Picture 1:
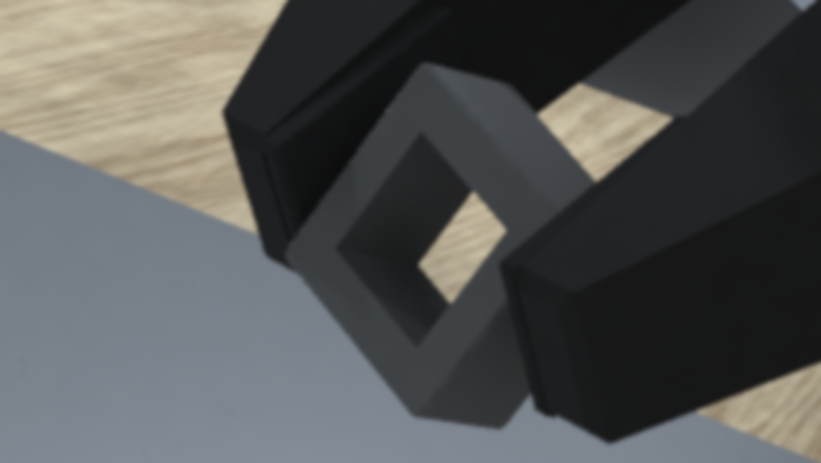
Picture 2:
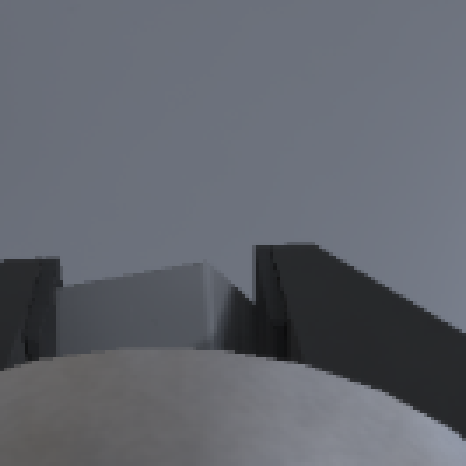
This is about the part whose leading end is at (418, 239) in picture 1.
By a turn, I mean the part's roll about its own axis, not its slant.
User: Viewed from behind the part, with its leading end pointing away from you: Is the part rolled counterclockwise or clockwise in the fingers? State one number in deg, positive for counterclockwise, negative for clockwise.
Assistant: 19
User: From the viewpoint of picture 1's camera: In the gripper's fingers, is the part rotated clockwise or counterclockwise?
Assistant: clockwise
